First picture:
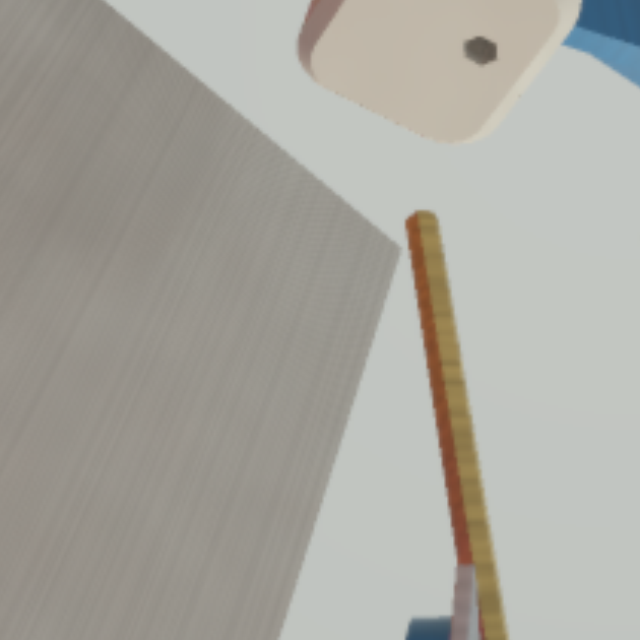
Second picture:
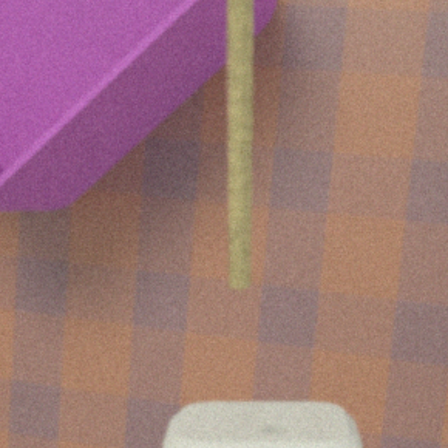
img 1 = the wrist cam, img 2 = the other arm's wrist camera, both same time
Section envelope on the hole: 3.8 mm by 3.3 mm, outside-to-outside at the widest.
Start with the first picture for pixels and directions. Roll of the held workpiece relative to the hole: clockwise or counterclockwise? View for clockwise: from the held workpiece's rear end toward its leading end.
counterclockwise
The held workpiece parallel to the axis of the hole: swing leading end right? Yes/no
yes
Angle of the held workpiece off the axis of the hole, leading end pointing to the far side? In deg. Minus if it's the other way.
-5
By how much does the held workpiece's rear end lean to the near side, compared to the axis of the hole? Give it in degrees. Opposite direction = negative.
-5
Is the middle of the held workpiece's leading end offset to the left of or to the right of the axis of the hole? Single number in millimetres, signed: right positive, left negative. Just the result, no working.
-1.6
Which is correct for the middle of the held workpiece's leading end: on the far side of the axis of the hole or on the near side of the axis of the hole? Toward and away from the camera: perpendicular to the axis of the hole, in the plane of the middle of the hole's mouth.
far side
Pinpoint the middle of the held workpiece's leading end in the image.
(421, 219)
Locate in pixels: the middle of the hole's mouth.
(480, 50)
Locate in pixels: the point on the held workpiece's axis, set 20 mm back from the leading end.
(451, 404)
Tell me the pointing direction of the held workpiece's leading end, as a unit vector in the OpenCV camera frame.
[-0.20, -0.72, 0.66]
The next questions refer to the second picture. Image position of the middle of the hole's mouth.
(273, 430)
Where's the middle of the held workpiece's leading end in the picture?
(239, 285)
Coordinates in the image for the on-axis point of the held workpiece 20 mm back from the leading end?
(239, 141)
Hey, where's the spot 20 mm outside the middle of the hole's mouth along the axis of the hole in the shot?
(274, 286)
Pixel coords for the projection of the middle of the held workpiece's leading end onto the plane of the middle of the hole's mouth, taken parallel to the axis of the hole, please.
(240, 429)
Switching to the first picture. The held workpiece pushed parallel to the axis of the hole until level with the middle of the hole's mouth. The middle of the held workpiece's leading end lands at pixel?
(456, 79)
